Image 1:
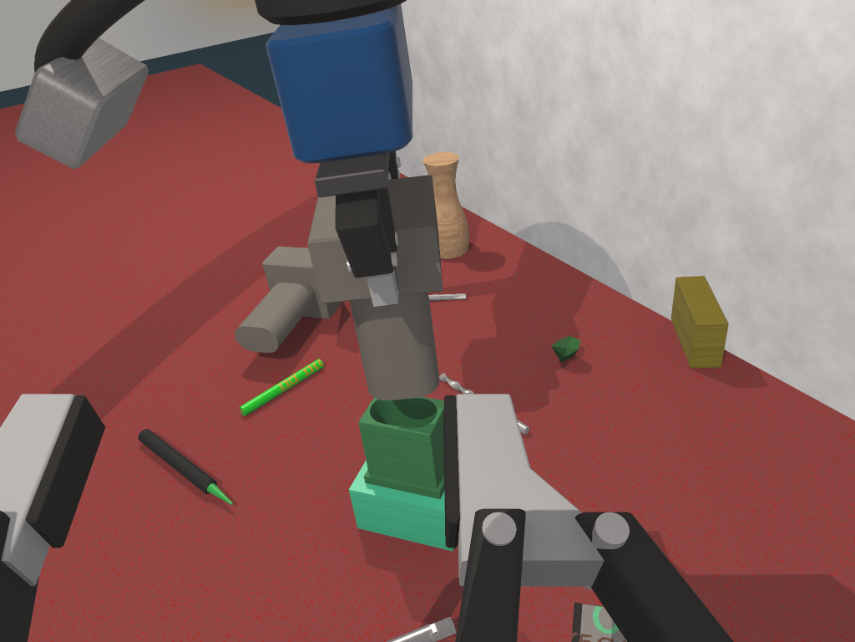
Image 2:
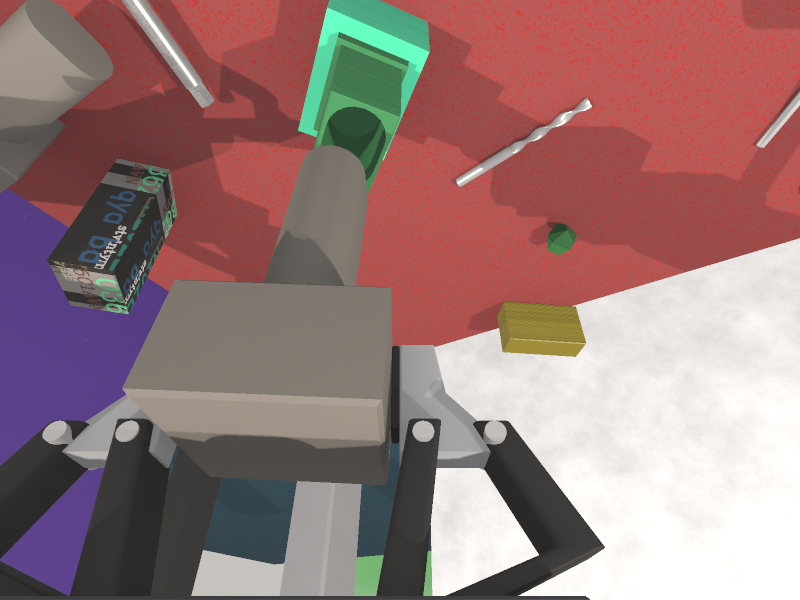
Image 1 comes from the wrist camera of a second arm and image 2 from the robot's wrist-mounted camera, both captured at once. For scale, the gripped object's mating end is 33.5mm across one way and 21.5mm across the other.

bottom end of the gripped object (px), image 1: (403, 383)
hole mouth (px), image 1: (403, 410)
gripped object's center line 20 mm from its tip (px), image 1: (397, 349)
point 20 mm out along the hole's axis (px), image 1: (398, 378)
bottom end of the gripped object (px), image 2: (335, 188)
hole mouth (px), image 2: (350, 149)
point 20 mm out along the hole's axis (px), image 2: (345, 183)
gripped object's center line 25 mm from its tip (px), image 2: (324, 238)
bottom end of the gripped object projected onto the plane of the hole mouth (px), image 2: (341, 155)
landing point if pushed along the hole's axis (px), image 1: (408, 415)
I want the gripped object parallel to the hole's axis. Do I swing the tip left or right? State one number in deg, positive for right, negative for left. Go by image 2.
-1.8
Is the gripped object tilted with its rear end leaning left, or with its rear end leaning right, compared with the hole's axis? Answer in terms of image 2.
left
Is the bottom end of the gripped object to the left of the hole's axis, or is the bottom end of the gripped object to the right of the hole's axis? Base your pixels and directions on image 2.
left
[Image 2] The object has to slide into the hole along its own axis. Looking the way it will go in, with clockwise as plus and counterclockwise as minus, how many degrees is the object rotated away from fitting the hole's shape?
-21.6°
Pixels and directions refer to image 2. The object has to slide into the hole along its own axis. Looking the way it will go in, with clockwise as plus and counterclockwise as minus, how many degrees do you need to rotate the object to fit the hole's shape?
+21.6°
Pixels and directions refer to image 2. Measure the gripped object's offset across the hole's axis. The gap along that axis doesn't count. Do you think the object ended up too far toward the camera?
No
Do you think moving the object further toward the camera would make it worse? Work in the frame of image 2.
No
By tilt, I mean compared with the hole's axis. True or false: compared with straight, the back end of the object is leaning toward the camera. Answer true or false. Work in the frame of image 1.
true
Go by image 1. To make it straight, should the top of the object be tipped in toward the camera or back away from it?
It should be tipped 1.6 degrees back away from the camera.
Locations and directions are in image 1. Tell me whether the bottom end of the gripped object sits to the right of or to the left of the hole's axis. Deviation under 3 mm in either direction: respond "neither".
neither
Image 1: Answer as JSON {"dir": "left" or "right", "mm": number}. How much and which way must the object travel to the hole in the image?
{"dir": "left", "mm": 2.1}
